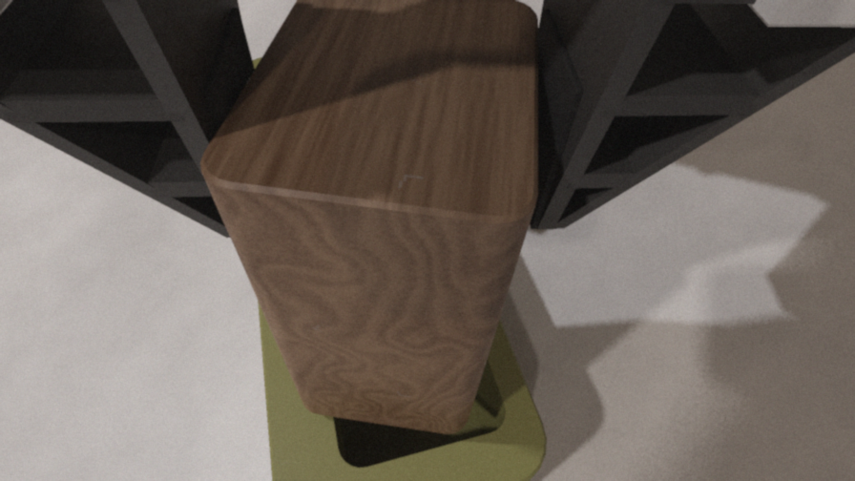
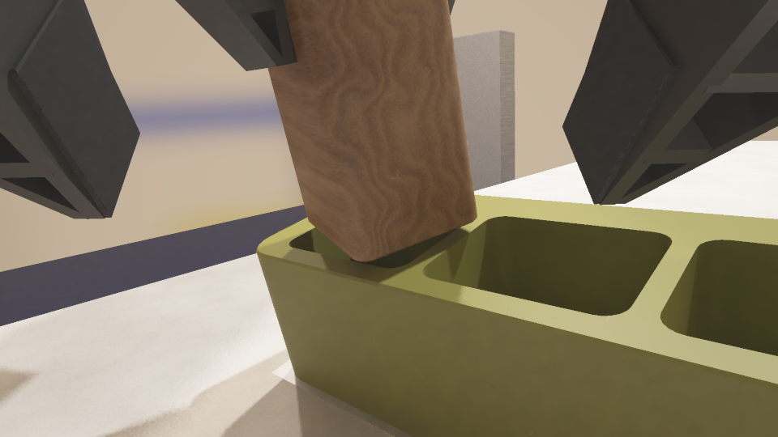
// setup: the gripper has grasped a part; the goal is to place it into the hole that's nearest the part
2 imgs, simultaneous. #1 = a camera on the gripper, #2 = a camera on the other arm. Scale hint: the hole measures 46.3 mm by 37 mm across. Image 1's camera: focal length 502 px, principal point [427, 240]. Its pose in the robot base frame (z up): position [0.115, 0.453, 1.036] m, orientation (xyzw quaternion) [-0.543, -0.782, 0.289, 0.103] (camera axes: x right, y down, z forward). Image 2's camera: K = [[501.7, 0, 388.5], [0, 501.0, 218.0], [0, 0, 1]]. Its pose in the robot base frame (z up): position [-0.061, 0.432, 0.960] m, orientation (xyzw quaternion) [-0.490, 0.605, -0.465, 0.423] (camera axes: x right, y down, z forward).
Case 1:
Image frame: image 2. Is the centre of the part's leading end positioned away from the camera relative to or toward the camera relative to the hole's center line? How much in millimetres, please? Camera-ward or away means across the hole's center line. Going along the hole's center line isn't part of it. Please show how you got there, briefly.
Image 2: tip at [386, 219], hole at [378, 229]
Image 1: tip at [399, 328], hole at [404, 350]
Let g be the gap along the axis, d the offset away from image 2's camera, and s the offset to the right in image 2
s ≈ 2.9 mm
In image 2 it looks 2.4 mm out along the axis: 0.93 g + 0.37 d = 2.4
In image 1 it looks 5.1 mm out along the axis: 0.43 g - 0.78 d + 0.45 s = 5.1
Solving: g = 3.7 mm, d = -2.8 mm
Final answer: 2.8 mm toward

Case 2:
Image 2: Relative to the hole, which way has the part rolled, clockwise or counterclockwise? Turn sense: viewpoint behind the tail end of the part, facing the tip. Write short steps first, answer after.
Across its tip, its midline runs from [330, 239] to [438, 200]
Matched to the hole, that would run from [343, 244] to [422, 197]
So it's rolled about 23° clockwise
Final answer: clockwise

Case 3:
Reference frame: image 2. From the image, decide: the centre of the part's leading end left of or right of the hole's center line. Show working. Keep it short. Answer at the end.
Tip at [386, 219], hole at [378, 229]
Gap along the axis ≈ 3.7 mm
Pushed straight in, it lands at [389, 230]
Its miss has a component of 10.0 px right
Scale that way ≈ 3.42 px/mm
Offset = 10.0 / 3.42 = 2.9 mm
Final answer: right

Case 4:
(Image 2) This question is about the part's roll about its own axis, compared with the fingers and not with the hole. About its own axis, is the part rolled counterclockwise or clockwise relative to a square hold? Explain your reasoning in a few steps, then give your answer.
Across its tip, its midline runs from [330, 239] to [438, 200]
Square in the fingers, that would run from [336, 242] to [431, 198]
So it's rolled about 12° clockwise
Final answer: clockwise

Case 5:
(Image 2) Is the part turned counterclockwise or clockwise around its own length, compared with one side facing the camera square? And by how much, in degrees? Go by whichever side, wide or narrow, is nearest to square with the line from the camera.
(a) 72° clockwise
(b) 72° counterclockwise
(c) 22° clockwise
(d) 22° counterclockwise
d

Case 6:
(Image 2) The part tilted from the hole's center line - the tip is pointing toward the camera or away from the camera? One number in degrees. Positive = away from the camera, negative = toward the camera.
0
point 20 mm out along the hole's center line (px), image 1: [404, 307]
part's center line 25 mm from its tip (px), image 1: [398, 267]
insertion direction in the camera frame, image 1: [-0.04, 0.61, 0.79]
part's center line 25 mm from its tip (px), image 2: [369, 134]
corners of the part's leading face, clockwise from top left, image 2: [307, 219], [404, 186], [482, 218], [361, 265]
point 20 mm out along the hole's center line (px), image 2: [364, 164]
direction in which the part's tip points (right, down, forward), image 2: [0.19, 0.92, 0.35]
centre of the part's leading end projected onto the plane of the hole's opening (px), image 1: [399, 335]
